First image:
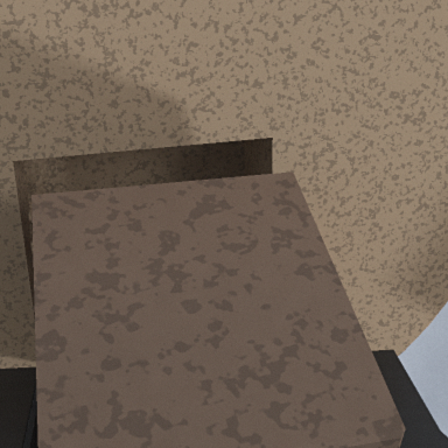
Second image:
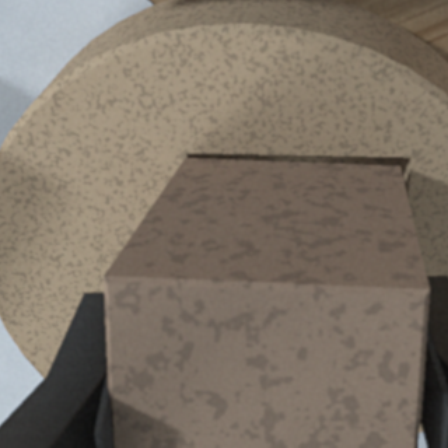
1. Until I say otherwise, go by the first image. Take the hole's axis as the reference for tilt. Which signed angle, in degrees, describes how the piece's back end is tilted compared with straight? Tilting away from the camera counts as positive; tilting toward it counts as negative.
+13°

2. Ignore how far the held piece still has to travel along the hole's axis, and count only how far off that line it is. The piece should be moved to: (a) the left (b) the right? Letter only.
a

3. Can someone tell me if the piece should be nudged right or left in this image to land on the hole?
It should be nudged left.

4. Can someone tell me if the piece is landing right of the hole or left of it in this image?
It's landing right of it.
